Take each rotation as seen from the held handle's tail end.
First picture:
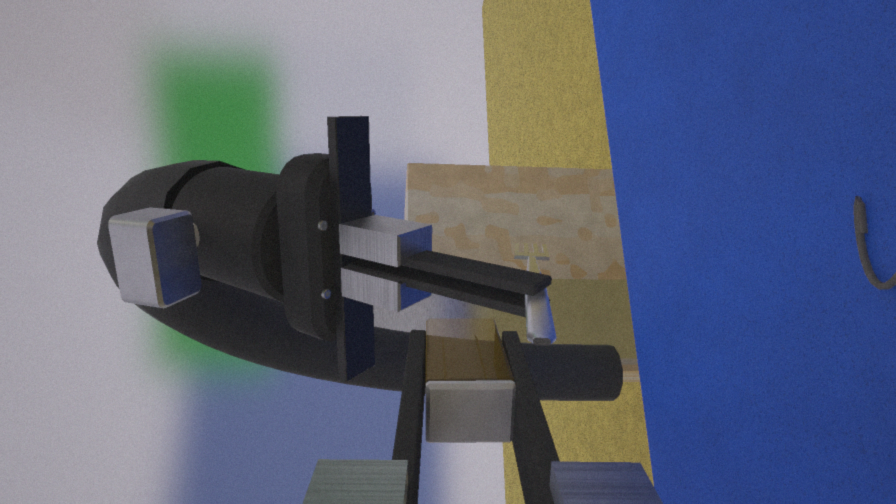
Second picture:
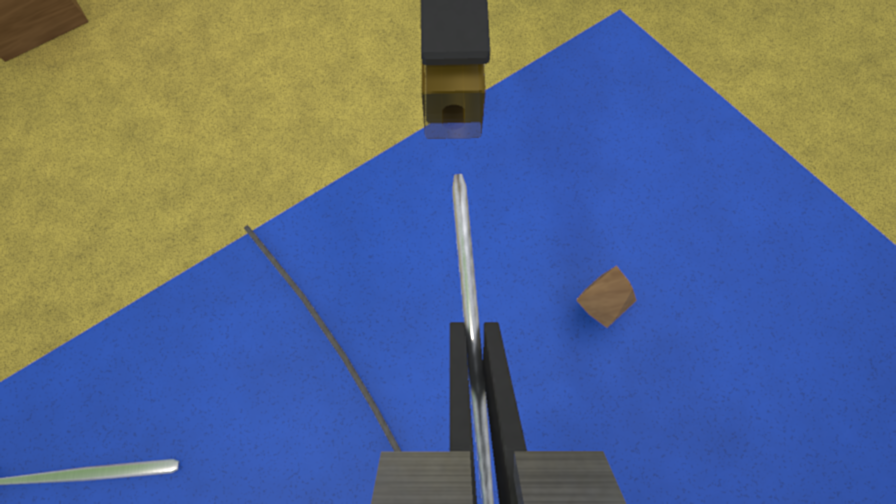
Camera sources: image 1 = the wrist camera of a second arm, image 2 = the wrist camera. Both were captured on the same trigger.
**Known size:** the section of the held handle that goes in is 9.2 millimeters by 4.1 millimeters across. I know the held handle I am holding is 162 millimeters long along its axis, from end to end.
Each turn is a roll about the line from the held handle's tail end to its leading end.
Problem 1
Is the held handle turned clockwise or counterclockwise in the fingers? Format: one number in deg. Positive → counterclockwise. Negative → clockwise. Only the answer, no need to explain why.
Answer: -1

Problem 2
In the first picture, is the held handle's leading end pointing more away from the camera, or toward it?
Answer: toward
